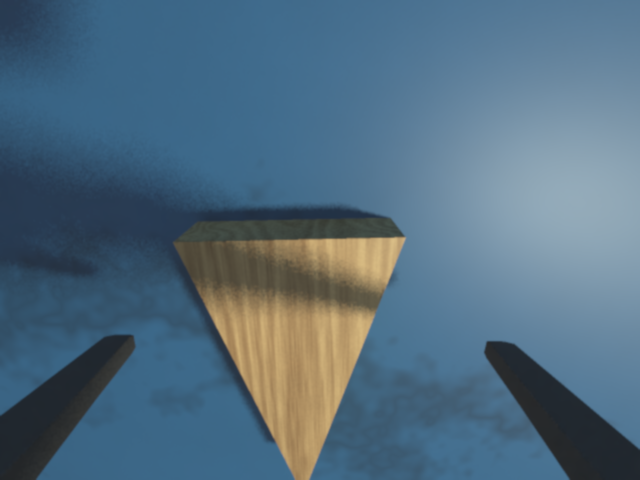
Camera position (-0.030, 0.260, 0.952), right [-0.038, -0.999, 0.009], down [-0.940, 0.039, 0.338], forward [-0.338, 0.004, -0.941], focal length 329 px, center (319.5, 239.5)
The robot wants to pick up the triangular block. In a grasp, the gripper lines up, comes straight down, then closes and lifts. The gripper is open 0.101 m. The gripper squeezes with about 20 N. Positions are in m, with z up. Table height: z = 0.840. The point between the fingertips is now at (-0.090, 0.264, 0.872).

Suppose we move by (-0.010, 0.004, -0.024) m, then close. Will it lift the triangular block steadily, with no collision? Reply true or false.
true

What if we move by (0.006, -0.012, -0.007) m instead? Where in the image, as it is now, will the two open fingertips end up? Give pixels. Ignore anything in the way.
(183, 306) and (517, 313)

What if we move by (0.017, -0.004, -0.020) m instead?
(167, 259) and (474, 266)

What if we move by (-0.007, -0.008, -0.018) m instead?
(188, 325) and (479, 331)
